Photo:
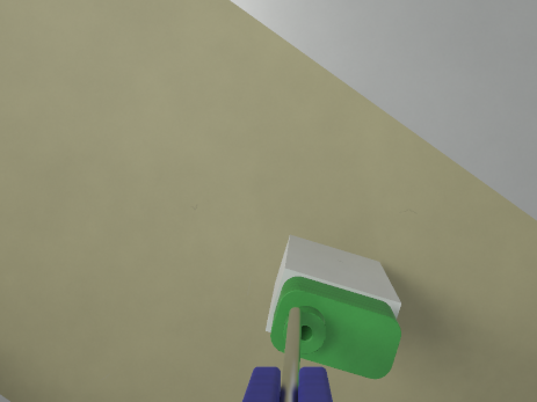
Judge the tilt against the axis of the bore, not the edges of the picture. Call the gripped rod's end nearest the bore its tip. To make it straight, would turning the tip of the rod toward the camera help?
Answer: No
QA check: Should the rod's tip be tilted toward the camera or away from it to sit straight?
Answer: The tip should be tilted 3.9° away from the camera.
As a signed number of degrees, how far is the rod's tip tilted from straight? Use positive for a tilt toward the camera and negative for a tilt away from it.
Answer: +3.9°
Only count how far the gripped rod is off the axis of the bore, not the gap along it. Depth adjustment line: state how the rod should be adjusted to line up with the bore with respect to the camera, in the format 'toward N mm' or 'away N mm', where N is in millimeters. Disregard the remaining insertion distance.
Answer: away 10.4 mm
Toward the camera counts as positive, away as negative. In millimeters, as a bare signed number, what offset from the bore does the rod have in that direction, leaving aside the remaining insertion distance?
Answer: 10.4
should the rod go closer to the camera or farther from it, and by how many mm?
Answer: farther from the camera, 10.4 mm
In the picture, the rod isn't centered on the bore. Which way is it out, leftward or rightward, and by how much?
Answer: Leftward, 4.7 mm
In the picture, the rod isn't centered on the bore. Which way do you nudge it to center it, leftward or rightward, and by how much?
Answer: Rightward, 4.7 mm
